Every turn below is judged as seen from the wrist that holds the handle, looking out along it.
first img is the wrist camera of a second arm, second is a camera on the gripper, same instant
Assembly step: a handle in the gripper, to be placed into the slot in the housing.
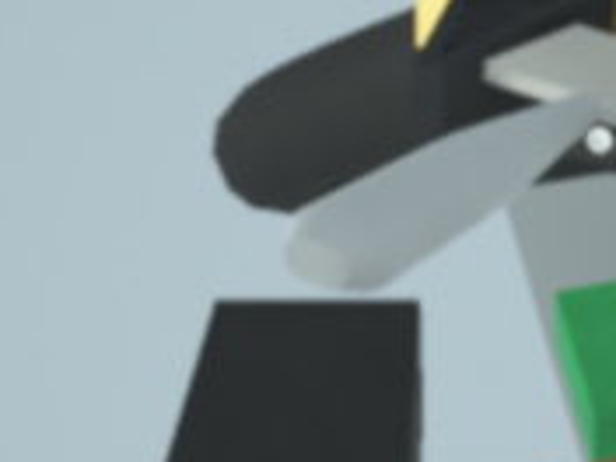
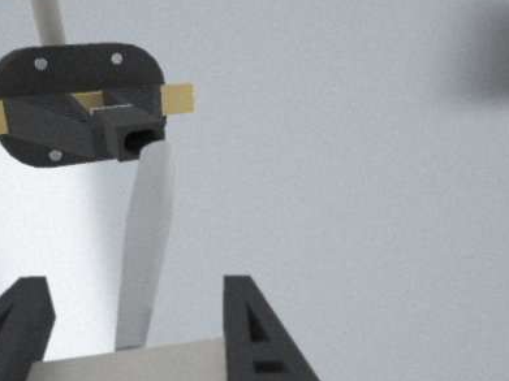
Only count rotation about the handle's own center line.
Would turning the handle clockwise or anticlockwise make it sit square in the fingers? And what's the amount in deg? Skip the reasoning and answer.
11 deg clockwise
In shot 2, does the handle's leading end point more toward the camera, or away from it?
Away
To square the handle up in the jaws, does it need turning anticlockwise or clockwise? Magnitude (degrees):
11 deg clockwise
